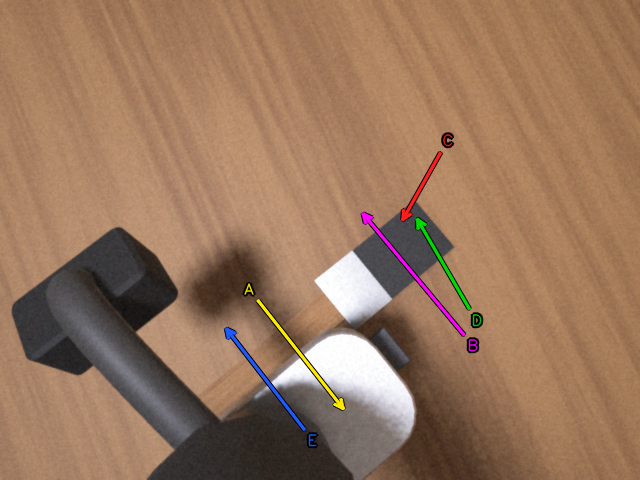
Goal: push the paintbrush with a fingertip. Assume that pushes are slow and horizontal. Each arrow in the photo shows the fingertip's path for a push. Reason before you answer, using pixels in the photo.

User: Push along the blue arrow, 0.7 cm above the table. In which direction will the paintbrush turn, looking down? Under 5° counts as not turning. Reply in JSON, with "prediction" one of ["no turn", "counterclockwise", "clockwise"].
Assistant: Center of mass: (327, 310)
Path: (304, 429) to (226, 329)
Looking along the push, its line passes 4.9 cm left of the center of mass.
Pushing on the left turns it clockwise.
Answer: {"prediction": "clockwise"}
